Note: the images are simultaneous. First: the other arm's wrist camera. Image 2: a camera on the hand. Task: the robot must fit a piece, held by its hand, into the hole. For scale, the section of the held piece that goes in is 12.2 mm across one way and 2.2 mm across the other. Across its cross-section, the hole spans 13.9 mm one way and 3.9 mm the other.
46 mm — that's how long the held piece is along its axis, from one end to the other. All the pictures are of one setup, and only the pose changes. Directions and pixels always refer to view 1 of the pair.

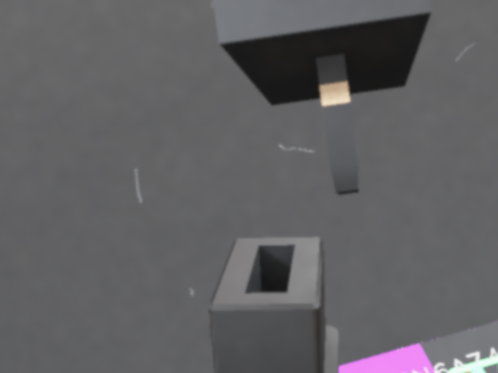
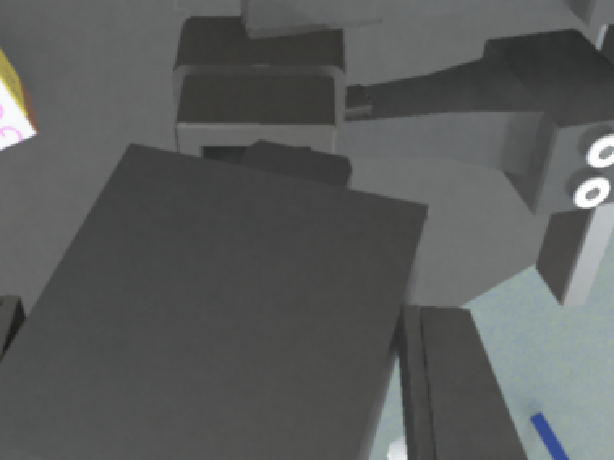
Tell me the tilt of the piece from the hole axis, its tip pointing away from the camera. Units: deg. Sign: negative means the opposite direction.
-16.2
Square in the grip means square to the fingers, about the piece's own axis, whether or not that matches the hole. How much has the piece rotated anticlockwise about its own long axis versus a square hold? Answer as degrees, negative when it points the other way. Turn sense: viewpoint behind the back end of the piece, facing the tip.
+1.0
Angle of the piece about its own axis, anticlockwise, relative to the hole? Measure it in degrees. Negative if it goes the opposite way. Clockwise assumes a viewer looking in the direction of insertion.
-0.4
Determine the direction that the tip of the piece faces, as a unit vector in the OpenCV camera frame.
[0.13, 0.98, 0.15]

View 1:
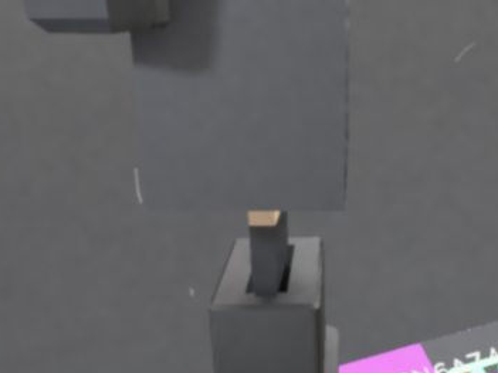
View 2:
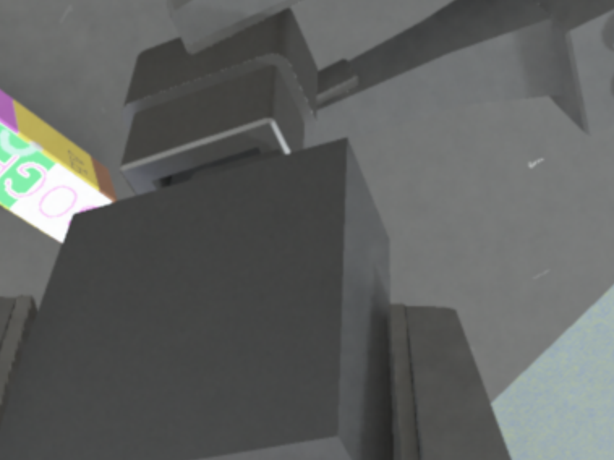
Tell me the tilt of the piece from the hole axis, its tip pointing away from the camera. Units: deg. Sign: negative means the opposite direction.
-1.6
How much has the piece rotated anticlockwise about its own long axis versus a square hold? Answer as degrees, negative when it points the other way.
+21.8
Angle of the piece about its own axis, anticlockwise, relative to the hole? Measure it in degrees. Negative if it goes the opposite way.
-1.2
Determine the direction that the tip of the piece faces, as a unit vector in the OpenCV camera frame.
[0.01, 0.92, 0.39]

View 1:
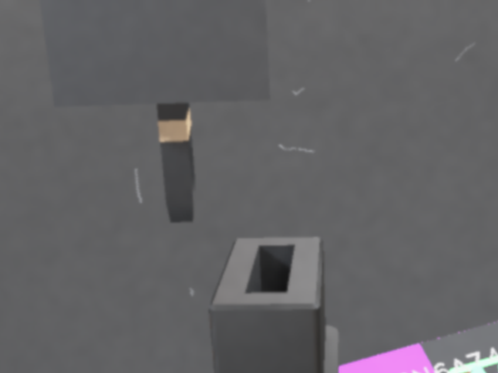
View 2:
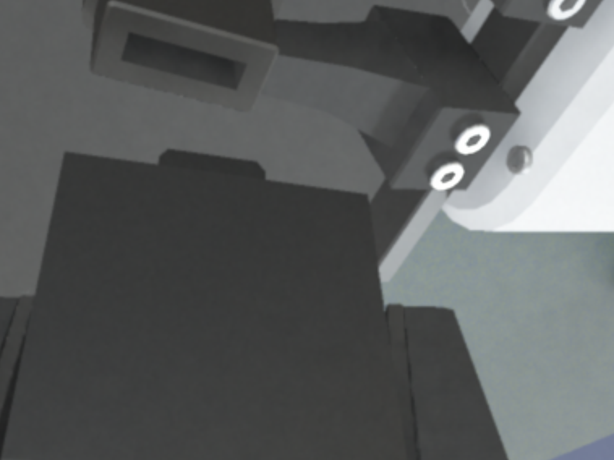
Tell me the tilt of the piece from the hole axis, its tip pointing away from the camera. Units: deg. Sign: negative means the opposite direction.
-3.6
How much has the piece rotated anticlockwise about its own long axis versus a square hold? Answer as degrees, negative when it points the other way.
-11.9
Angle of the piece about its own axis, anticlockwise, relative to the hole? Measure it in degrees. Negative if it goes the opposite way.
+9.0
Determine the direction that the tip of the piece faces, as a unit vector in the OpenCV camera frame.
[0.02, 0.93, 0.36]

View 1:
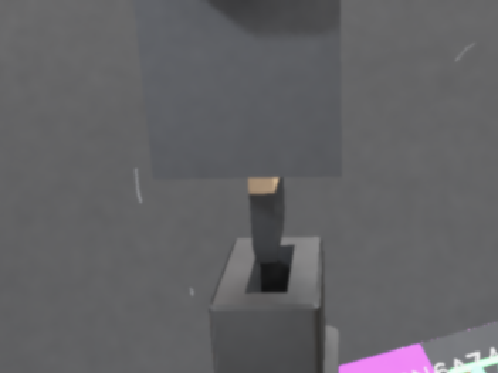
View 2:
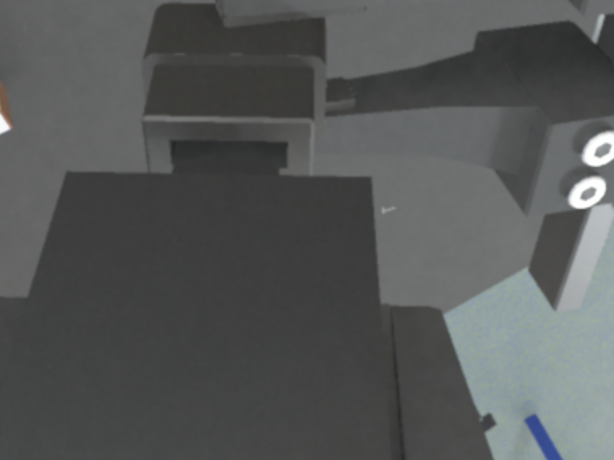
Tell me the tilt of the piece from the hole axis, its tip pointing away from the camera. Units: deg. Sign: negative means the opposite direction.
0.0
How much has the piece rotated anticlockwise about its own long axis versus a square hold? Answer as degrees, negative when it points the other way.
0.0
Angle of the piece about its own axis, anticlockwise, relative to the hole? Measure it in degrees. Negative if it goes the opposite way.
0.0
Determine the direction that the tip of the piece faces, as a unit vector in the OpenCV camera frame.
[0.02, 0.91, 0.42]
